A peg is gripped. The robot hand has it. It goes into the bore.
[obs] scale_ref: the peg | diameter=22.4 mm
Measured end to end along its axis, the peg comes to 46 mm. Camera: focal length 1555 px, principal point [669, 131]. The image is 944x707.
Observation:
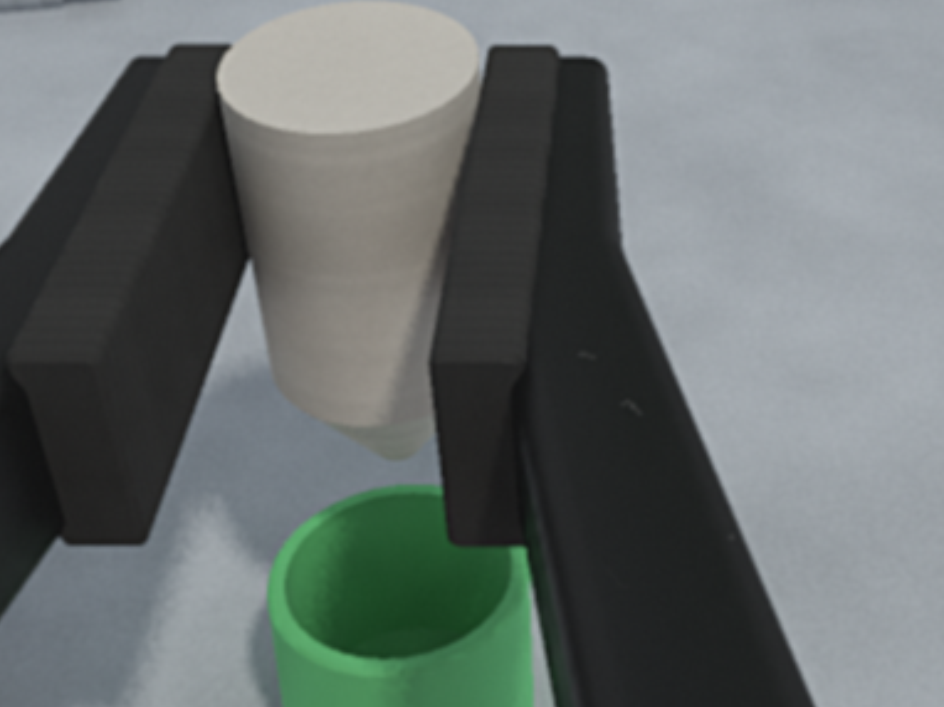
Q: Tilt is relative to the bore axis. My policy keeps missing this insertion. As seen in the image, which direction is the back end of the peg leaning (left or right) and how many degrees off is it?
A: Left, 2 degrees

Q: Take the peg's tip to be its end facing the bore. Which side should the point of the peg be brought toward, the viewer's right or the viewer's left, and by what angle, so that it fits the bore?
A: The viewer's left, 2°

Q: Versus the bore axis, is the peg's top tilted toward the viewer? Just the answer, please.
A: Yes

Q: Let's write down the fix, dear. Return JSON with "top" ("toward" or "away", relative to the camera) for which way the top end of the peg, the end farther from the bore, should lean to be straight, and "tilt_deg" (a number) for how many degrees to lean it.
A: {"top": "away", "tilt_deg": 4}

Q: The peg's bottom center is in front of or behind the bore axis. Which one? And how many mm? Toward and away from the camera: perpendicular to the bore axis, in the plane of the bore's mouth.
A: 6 mm behind

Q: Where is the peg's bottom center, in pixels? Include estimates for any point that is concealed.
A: [398, 445]

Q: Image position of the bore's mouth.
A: [399, 570]

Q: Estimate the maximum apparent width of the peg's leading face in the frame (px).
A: 45

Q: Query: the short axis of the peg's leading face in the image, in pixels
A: 31

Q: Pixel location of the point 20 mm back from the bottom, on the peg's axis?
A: [379, 294]

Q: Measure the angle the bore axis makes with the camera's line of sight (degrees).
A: 45

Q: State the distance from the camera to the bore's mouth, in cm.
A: 17.0 cm

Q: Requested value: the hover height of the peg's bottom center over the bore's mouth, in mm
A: 12

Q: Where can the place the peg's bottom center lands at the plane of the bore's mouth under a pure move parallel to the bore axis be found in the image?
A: [406, 531]
